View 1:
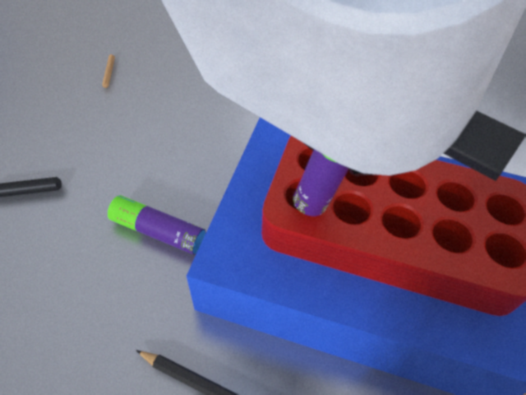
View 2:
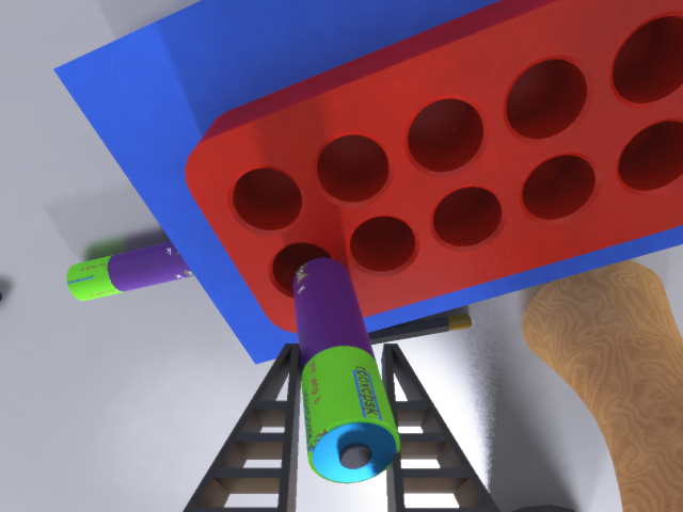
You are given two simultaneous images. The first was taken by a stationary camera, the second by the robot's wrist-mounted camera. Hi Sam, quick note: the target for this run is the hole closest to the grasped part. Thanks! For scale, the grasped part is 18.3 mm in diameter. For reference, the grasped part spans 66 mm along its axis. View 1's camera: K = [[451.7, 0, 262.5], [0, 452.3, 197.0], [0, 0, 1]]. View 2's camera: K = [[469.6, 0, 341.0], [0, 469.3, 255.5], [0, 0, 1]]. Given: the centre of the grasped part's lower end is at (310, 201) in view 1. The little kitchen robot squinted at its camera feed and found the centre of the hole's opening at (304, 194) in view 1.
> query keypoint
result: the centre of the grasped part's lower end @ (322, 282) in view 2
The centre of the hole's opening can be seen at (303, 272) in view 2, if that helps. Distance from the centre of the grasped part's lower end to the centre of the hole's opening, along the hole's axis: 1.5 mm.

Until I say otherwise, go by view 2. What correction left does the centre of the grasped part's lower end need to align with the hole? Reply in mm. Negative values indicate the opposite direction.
6.1

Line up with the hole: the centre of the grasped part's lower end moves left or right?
Left

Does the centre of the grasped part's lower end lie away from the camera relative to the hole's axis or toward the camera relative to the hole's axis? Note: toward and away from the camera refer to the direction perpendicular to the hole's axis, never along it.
Away

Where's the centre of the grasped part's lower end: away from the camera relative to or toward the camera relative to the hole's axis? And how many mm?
2.4 mm away

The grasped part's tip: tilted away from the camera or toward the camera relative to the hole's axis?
Away

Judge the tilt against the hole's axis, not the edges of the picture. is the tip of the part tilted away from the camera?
yes

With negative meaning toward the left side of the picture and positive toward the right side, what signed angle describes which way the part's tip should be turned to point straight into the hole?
+7.1°
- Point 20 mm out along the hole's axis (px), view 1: (308, 170)
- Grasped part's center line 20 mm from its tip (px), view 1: (321, 178)
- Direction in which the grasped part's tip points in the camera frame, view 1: [-0.20, 0.57, 0.80]
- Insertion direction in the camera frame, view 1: [-0.03, 0.59, 0.81]
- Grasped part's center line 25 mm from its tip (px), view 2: (331, 330)
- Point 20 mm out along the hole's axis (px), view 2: (298, 313)
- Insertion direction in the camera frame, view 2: [0.00, -0.55, 0.83]
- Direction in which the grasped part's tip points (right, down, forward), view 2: [-0.13, -0.46, 0.88]
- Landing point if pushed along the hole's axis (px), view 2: (322, 279)
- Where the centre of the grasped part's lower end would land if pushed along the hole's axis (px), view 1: (309, 203)

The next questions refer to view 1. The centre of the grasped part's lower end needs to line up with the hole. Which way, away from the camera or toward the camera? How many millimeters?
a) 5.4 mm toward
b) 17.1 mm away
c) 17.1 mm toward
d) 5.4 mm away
d

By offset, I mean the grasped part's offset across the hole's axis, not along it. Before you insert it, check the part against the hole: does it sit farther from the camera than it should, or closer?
Closer
